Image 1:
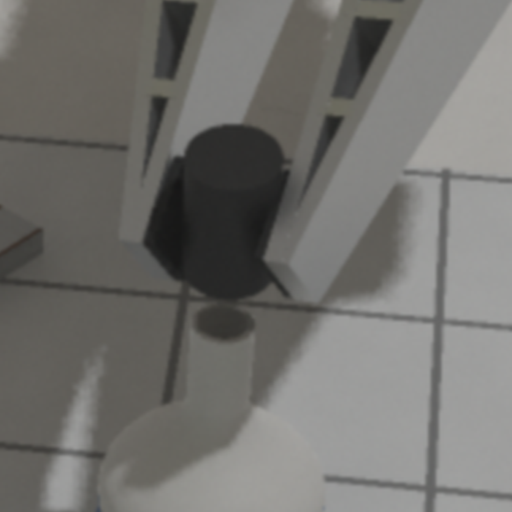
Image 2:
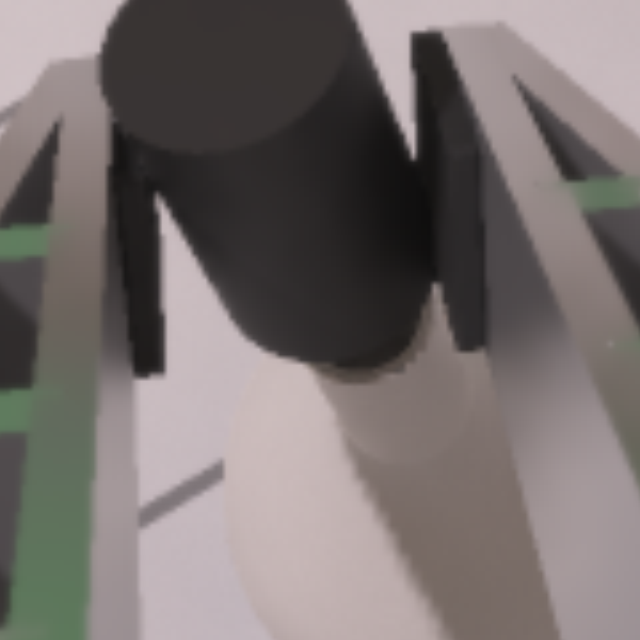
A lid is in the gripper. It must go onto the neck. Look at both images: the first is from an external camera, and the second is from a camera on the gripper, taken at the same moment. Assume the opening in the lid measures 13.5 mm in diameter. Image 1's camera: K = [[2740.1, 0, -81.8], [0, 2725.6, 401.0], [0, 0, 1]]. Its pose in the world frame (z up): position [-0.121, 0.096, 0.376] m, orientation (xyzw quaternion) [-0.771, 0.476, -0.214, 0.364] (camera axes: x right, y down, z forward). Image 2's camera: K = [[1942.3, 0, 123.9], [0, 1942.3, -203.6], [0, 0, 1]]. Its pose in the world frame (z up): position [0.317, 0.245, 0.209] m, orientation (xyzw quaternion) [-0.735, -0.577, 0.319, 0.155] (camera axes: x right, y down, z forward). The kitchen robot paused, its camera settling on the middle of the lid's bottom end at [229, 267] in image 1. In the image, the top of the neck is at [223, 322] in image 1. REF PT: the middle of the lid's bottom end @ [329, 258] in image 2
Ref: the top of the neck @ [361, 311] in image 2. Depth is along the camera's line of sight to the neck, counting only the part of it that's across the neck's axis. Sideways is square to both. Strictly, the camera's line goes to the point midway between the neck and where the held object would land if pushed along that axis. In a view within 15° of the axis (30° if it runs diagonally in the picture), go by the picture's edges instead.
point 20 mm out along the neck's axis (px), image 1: [229, 234]
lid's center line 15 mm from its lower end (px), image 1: [231, 206]
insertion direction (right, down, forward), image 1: [0.02, 0.76, 0.64]
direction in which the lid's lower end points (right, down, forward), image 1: [0.05, 0.68, 0.73]
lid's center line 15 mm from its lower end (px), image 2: [273, 144]
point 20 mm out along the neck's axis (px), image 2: [304, 200]
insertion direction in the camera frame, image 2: [0.29, 0.60, 0.75]
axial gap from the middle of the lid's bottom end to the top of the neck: 12.1 mm
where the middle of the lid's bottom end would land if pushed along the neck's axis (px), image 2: [362, 322]
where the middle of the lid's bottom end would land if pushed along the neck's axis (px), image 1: [225, 319]
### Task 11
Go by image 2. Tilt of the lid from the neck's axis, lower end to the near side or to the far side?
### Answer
near side
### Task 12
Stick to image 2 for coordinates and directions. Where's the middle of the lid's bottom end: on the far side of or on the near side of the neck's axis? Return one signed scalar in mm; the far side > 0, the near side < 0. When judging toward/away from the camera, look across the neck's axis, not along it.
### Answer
-0.9
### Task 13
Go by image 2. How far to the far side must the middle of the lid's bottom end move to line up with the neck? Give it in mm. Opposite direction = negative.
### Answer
+0.9
